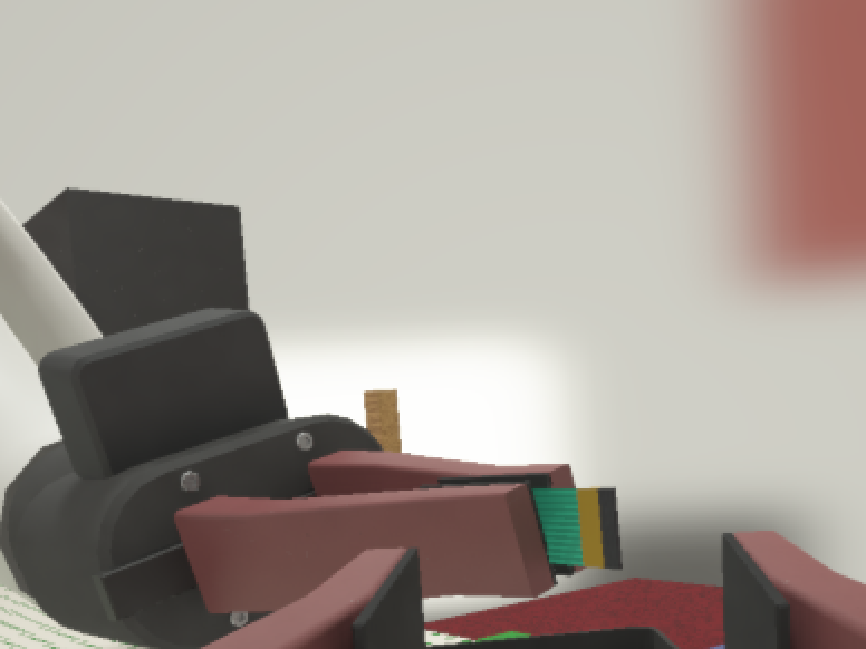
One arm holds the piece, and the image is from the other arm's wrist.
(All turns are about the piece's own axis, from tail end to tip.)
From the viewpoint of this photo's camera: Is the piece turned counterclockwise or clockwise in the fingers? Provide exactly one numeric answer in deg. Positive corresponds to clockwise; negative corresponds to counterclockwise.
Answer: +13
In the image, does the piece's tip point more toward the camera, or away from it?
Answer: toward
